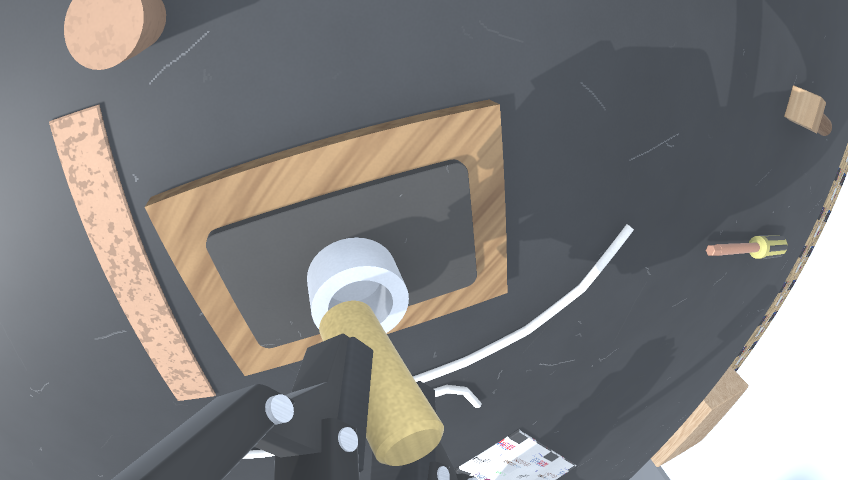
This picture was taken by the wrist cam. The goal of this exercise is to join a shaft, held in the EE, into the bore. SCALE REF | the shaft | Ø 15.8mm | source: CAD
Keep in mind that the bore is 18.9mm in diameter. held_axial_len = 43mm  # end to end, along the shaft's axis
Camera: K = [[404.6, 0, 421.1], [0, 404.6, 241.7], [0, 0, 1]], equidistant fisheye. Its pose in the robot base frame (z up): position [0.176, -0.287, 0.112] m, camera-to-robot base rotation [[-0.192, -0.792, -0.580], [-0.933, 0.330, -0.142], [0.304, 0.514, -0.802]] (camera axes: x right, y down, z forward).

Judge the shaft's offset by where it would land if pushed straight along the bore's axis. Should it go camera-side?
No.
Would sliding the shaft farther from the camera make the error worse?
No
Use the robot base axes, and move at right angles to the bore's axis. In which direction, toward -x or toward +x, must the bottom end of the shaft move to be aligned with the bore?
-x
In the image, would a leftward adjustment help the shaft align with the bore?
No
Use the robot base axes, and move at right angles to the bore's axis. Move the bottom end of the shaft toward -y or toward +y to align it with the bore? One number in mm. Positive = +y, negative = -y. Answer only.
-5.1
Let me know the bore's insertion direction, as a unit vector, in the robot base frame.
[0.00, 0.00, -1.00]
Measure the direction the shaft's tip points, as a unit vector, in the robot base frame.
[0.04, 0.15, -0.99]
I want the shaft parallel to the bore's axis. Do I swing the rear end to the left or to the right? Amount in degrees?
9 degrees left
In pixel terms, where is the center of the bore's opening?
(360, 307)
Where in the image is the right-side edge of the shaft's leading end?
(367, 312)
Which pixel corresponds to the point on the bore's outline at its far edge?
(366, 329)
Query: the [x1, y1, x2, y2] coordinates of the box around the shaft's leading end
[322, 301, 367, 338]
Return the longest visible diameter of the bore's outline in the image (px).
66
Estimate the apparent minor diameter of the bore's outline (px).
49
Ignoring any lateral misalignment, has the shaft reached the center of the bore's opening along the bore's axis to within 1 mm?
no
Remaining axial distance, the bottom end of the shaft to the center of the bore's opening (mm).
4.6 mm
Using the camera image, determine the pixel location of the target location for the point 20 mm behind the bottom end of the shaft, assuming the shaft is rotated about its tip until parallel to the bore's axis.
(359, 375)
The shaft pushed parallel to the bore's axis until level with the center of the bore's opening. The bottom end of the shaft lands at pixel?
(342, 309)
